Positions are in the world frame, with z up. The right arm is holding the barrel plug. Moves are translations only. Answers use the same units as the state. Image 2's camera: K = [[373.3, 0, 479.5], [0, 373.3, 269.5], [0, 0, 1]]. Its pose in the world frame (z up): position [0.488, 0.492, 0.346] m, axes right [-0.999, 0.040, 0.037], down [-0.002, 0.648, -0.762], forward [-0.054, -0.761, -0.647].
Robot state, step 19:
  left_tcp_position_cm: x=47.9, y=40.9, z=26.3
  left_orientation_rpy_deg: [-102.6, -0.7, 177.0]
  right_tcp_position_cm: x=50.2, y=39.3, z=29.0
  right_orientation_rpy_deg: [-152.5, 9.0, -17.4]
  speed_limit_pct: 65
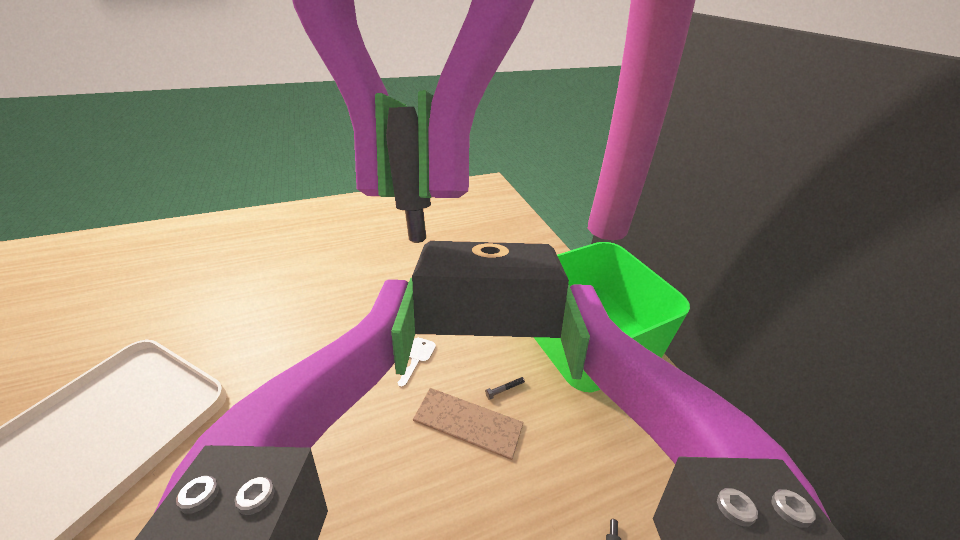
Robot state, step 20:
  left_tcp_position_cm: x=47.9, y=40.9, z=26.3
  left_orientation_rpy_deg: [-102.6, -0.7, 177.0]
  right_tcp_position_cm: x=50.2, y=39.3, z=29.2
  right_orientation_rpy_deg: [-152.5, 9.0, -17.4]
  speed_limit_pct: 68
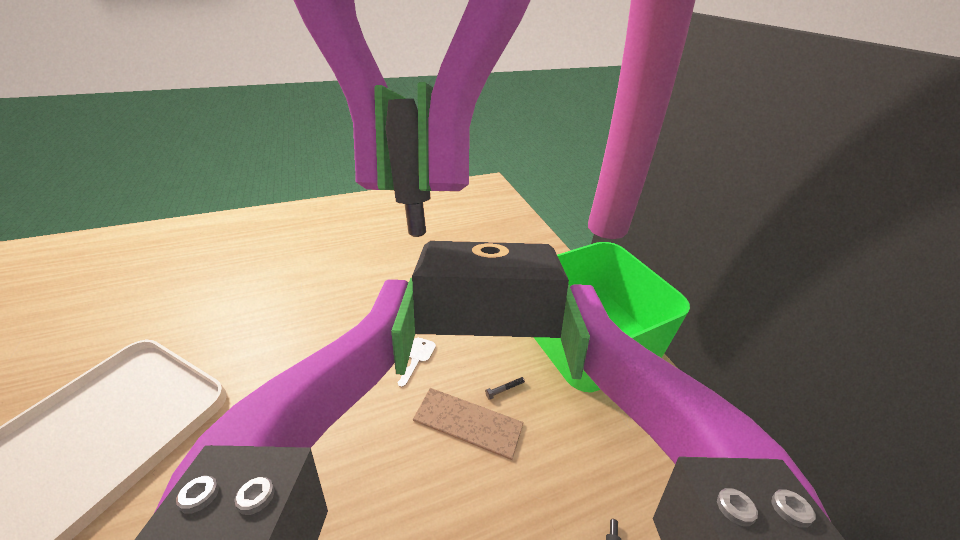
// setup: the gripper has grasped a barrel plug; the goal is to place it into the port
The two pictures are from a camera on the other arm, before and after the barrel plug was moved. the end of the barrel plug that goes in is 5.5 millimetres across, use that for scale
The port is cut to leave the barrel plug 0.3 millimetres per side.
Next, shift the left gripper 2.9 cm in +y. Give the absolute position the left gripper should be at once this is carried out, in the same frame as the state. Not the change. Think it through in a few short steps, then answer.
Now at x=47.9, y=40.9, z=26.3
Move by x=0.0, y=2.9, z=0.0
x: 47.9 + 0.0 = 47.9
y: 40.9 + 2.9 = 43.8
z: 26.3 + 0.0 = 26.3
=> x=47.9, y=43.8, z=26.3
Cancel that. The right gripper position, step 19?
x=50.2, y=39.3, z=29.0
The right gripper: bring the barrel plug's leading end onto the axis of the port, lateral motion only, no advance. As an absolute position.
x=48.0, y=39.5, z=29.3
